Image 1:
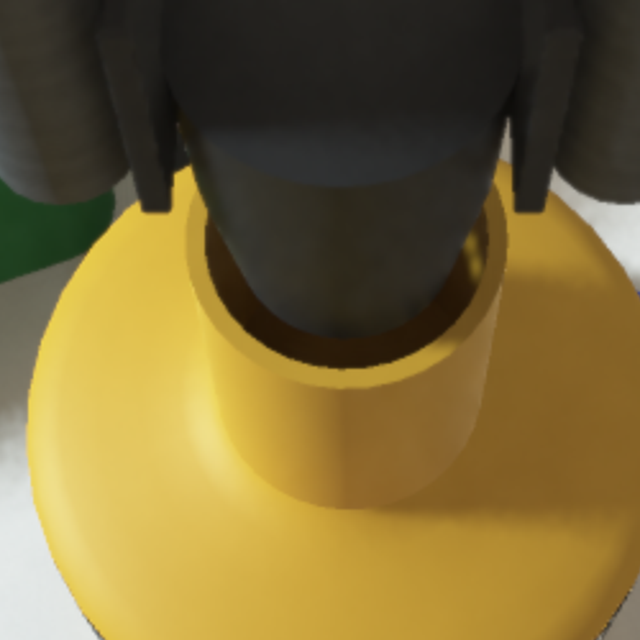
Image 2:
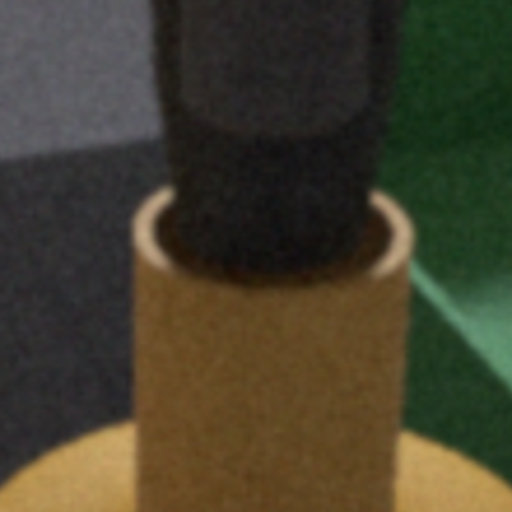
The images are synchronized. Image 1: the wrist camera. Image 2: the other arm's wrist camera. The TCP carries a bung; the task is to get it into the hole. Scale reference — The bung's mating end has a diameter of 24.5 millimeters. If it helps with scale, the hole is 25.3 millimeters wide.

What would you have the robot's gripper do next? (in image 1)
It's lined up and straight, so guide it straight in.
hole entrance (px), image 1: (346, 234)
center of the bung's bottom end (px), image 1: (346, 235)
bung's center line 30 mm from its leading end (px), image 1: (342, 63)
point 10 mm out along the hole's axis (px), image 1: (345, 184)
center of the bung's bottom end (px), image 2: (270, 228)
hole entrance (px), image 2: (272, 229)
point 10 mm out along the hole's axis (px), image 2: (274, 142)
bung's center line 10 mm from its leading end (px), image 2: (273, 140)
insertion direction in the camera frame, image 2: [0.01, 0.88, 0.47]
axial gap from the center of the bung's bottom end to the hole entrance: 0 mm
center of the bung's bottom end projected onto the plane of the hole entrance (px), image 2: (270, 229)
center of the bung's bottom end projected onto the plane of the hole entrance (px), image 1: (346, 236)
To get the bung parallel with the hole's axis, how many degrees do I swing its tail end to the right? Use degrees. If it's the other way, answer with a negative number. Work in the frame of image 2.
0
